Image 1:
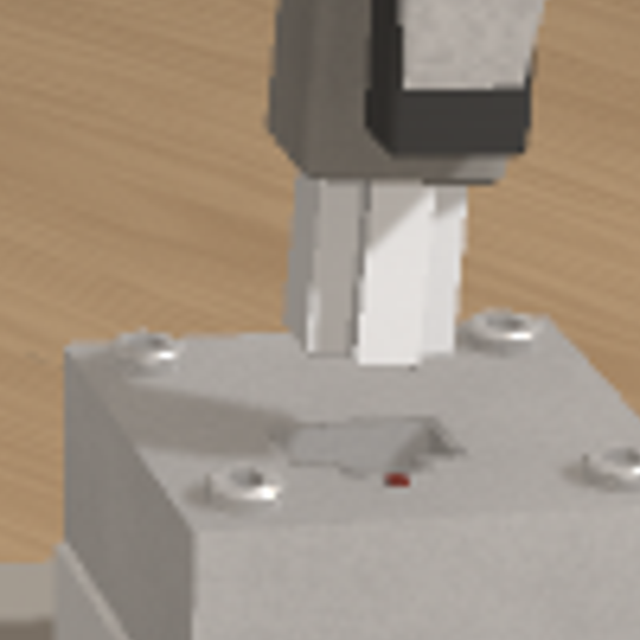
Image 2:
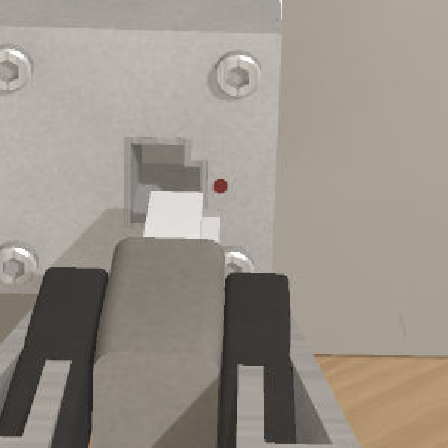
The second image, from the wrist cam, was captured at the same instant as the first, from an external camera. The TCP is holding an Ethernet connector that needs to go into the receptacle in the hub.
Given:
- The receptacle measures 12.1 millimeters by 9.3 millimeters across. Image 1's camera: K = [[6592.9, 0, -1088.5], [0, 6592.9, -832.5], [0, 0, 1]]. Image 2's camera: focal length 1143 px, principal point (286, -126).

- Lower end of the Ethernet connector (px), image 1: (366, 341)
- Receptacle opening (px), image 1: (365, 442)
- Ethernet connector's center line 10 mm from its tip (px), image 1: (378, 219)
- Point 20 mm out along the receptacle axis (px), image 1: (367, 199)
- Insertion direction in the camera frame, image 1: [0.03, 0.98, 0.18]
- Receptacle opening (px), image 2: (157, 183)
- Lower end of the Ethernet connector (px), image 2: (175, 232)
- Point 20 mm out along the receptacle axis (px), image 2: (143, 277)
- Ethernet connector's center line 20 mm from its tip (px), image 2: (165, 326)
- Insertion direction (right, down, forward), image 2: [-0.02, -0.29, 0.96]
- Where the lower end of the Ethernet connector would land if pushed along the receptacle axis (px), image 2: (180, 190)
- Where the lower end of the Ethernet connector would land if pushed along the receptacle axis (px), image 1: (365, 457)

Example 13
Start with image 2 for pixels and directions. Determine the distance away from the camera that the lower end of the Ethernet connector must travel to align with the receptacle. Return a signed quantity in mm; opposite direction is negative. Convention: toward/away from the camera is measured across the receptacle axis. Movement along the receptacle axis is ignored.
-0.6

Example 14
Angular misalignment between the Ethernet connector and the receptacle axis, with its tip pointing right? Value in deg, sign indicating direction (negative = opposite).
0

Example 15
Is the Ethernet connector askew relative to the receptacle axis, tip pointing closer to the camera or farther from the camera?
Farther

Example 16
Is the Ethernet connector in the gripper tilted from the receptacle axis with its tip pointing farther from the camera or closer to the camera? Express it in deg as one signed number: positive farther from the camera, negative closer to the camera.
+5
